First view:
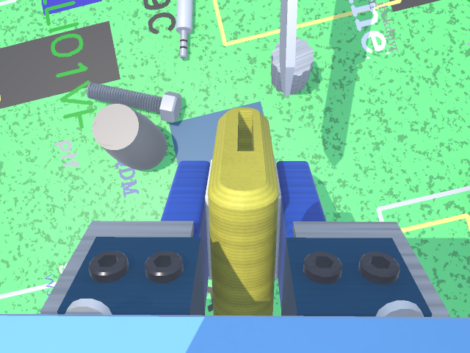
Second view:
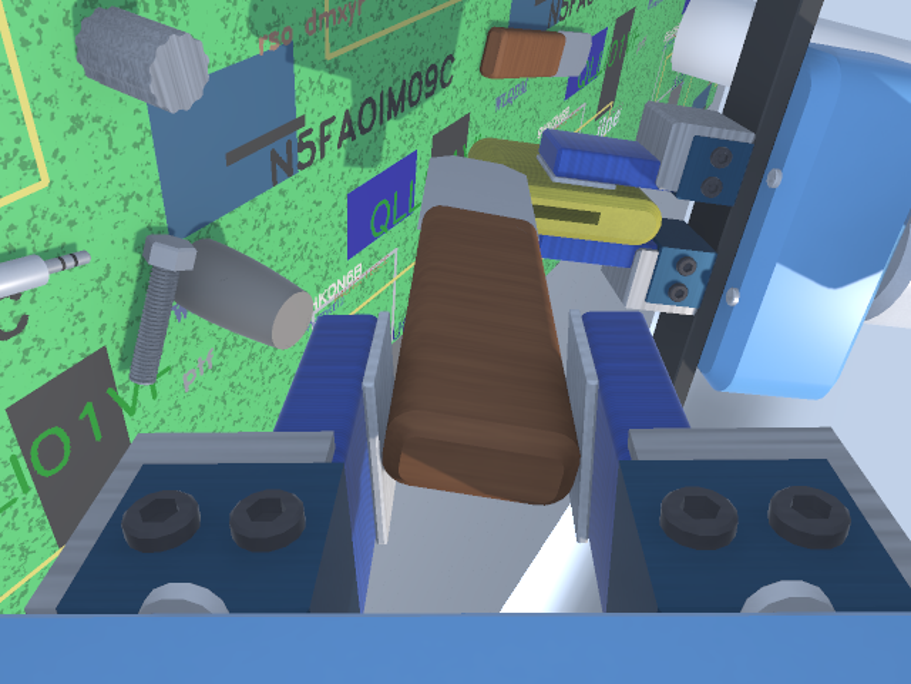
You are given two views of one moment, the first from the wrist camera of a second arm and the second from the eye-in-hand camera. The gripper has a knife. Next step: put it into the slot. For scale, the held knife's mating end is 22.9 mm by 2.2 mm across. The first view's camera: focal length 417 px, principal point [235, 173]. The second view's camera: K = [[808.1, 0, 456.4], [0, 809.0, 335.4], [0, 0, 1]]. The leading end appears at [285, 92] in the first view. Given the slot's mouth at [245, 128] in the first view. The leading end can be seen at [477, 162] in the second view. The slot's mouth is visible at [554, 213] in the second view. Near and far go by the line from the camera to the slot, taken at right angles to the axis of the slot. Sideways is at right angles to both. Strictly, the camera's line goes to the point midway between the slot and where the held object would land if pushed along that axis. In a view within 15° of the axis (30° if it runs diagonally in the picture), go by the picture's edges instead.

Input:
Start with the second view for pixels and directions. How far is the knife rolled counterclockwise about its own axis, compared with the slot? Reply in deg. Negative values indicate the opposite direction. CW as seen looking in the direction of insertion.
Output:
-1
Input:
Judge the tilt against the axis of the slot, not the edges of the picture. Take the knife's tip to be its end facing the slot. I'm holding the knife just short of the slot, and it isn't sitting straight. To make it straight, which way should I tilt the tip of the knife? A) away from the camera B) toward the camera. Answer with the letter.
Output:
B
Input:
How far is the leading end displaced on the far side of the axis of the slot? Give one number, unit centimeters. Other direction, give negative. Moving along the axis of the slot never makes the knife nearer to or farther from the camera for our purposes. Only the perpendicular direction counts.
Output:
-2.27
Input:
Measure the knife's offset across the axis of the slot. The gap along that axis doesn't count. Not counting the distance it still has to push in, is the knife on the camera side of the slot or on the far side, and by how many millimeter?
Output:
On the camera side, 22.7 mm.
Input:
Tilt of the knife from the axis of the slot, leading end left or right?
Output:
Right
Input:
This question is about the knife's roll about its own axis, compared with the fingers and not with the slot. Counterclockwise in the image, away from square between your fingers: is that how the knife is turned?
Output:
No
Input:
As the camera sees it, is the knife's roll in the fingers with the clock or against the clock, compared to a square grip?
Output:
with the clock
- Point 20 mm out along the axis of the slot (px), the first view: [245, 36]
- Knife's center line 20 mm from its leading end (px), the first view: [287, 13]
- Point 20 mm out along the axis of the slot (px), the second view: [573, 242]
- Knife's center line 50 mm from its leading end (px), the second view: [478, 233]
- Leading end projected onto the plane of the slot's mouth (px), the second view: [476, 160]
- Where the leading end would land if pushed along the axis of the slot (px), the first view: [285, 97]
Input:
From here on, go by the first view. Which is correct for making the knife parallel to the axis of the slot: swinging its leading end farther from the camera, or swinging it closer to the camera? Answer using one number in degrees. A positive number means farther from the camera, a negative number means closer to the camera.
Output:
8
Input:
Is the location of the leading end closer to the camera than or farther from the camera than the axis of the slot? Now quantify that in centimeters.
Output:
Farther, 2.30 cm
